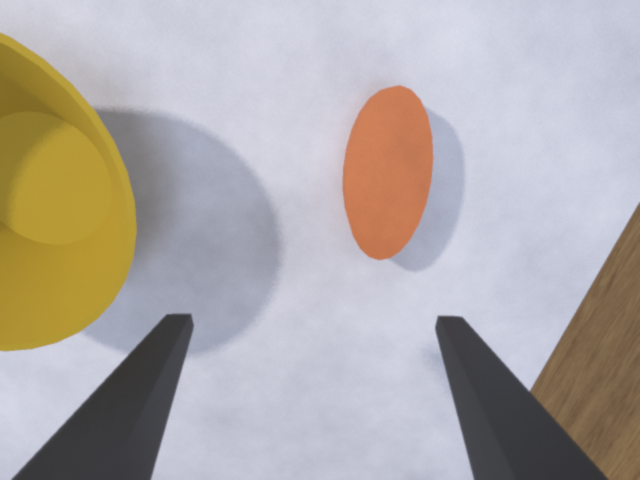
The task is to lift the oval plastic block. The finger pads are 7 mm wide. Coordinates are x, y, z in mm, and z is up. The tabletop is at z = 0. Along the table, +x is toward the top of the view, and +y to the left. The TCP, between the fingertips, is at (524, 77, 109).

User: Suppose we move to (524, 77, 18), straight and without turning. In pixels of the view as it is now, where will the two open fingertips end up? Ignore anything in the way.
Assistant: (241, 236) and (389, 237)

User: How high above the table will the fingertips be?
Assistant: 18 mm

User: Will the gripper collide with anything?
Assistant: Yes.
